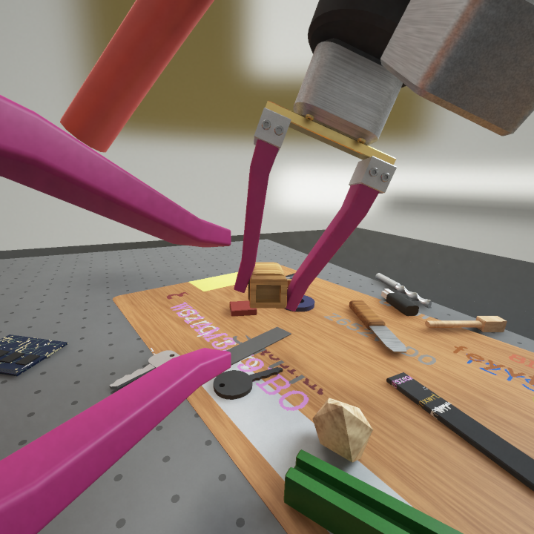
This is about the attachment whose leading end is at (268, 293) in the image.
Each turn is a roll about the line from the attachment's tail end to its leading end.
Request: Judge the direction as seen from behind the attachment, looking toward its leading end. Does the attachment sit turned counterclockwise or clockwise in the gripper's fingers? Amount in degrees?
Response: 20° clockwise
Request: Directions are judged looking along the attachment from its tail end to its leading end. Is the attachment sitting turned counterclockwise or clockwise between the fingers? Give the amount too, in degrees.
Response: 20° clockwise
